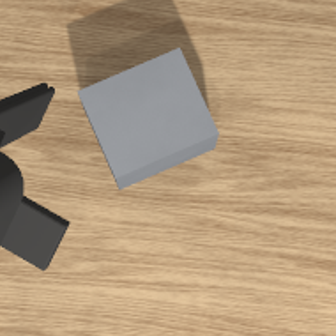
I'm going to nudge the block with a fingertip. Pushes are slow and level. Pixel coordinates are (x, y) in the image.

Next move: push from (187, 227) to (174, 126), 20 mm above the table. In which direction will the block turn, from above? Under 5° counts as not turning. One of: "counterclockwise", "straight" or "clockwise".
counterclockwise
